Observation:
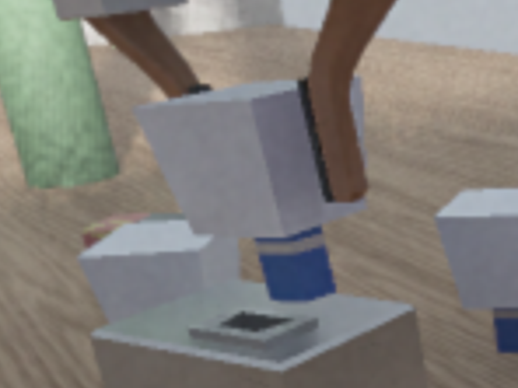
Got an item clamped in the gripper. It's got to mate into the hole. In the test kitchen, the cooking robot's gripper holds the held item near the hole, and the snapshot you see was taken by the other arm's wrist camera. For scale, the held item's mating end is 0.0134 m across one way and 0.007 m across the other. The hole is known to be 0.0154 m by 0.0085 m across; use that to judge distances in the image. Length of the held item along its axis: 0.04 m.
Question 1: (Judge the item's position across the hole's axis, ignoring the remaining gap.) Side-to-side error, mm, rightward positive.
9.9 mm
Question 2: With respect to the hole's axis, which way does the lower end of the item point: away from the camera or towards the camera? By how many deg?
towards, 3 deg
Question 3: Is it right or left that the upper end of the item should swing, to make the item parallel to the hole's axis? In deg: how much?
right, 3 deg
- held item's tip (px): [300, 296]
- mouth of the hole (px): [252, 322]
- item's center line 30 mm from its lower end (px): [261, 143]
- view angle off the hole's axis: 73 deg
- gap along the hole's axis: 4.4 mm
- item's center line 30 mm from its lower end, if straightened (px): [269, 143]
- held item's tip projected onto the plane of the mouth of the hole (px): [304, 317]
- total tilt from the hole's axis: 4 deg
